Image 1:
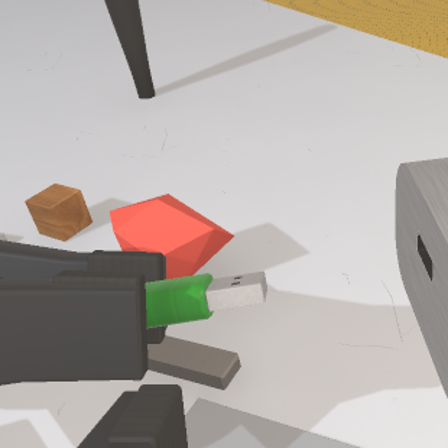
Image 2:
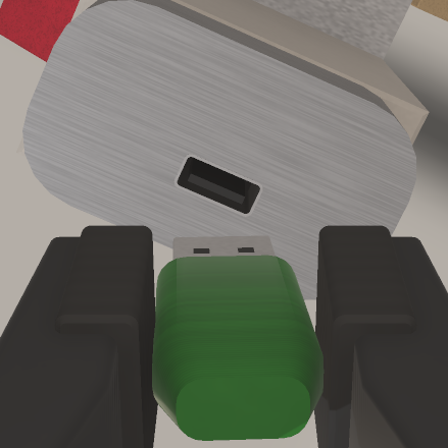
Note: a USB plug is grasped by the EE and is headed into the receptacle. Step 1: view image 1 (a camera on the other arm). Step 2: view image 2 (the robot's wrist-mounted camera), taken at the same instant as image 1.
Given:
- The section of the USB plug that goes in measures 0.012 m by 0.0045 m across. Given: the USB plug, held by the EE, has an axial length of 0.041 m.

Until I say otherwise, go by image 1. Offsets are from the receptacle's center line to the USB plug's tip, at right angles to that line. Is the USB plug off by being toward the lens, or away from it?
Away from the lens, 1 mm.
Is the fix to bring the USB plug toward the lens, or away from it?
Toward the lens, 1 mm.
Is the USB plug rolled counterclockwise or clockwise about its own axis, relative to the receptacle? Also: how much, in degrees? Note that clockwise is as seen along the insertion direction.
24° counterclockwise
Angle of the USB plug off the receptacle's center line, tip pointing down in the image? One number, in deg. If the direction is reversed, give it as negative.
-1
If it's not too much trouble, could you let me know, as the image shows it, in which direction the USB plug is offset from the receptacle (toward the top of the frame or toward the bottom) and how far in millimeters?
Toward the bottom of the frame, 2 mm
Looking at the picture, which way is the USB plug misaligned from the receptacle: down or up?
Down
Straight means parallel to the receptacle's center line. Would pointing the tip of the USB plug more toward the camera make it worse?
Yes
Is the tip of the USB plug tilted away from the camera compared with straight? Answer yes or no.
no
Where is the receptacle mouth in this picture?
(425, 256)
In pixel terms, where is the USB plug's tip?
(264, 286)
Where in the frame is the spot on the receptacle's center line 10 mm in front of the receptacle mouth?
(380, 262)
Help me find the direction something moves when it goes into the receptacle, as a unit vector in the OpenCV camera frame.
[0.99, -0.14, 0.07]
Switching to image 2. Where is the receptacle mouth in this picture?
(218, 185)
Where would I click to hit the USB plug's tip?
(221, 253)
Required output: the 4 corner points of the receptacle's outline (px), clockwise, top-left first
(188, 155), (261, 186), (248, 215), (175, 184)
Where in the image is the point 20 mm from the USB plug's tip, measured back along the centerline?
(230, 314)
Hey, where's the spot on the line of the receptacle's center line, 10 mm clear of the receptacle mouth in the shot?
(217, 204)
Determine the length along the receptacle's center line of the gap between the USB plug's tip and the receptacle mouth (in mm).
36
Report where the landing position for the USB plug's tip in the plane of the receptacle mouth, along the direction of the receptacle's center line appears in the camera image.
(224, 173)
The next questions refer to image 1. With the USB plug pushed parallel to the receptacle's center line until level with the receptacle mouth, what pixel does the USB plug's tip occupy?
(424, 264)
